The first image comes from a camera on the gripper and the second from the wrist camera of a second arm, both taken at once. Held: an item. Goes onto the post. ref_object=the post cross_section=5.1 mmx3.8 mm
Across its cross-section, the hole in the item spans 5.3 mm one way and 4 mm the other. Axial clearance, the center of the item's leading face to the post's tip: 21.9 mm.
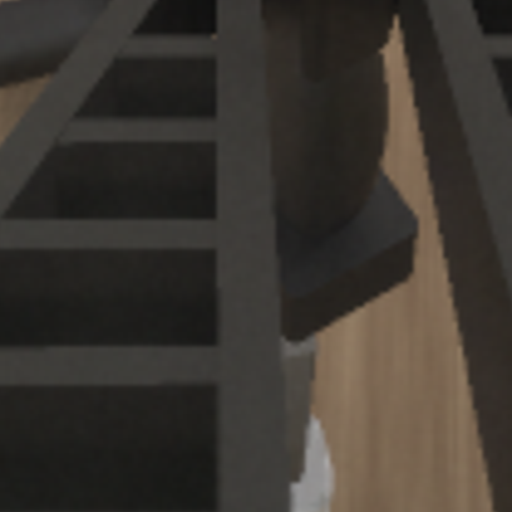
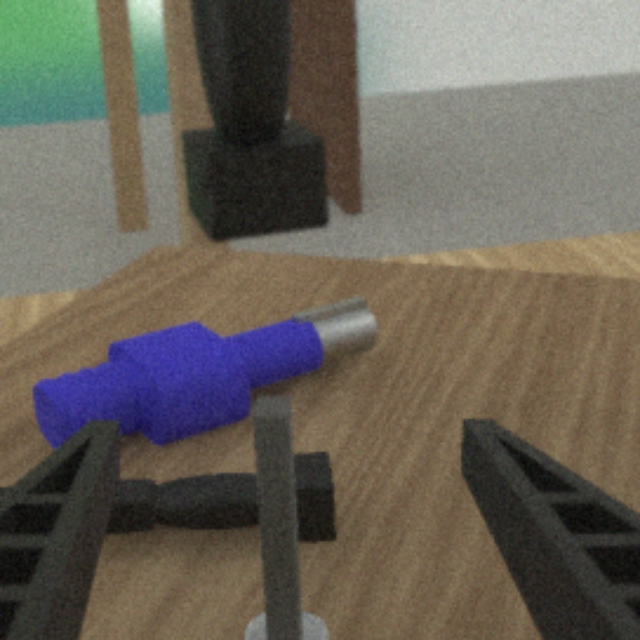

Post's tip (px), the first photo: [291, 327]
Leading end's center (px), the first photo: [309, 245]
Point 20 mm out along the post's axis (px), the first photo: [300, 218]
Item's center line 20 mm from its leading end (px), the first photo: [317, 116]
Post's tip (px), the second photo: [271, 406]
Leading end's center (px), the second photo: [256, 218]
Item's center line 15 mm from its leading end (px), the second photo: [244, 64]
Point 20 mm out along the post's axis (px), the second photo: [261, 227]
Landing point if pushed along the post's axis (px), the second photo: [268, 421]
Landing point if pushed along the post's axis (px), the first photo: [298, 363]

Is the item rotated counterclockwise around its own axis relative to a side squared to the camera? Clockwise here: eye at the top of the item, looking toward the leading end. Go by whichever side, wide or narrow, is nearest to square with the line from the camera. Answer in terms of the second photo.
Yes

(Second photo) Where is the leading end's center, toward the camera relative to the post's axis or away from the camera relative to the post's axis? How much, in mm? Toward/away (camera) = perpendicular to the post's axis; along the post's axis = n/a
3.2 mm toward

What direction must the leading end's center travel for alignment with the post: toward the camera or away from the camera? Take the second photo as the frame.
Away

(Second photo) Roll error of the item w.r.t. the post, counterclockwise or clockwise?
Counterclockwise

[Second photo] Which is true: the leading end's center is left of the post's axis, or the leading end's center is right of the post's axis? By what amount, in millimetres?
0.5 mm left
